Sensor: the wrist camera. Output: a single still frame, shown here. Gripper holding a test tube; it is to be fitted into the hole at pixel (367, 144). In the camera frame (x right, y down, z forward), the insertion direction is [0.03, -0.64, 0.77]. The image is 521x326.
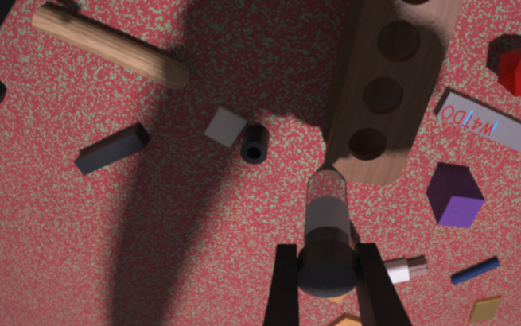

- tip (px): [326, 165]
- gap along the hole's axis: 6.9 mm
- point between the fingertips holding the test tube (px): [325, 253]
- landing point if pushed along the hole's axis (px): [325, 156]
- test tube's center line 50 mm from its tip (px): [327, 247]
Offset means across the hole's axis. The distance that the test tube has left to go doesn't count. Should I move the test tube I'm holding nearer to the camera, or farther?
I should move it nearer.
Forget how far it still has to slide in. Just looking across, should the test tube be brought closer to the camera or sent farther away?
closer
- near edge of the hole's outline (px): [365, 128]
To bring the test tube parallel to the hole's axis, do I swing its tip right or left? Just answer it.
left
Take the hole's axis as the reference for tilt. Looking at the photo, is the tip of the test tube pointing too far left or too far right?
It's pointing too far right.
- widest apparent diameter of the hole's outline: 39 px
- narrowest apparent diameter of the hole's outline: 33 px
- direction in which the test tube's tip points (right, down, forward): [0.08, -0.64, 0.77]
